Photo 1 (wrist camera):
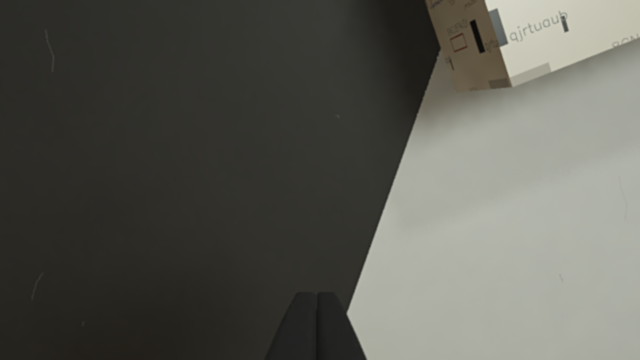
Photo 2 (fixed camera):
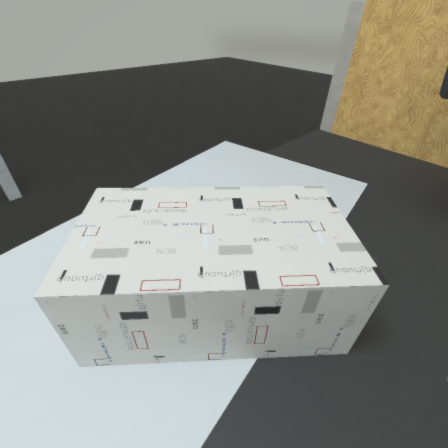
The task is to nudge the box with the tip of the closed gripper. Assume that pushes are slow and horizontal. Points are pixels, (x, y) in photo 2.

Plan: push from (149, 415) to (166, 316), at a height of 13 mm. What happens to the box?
It slides, and turns clockwise by about 15° (seen from above).
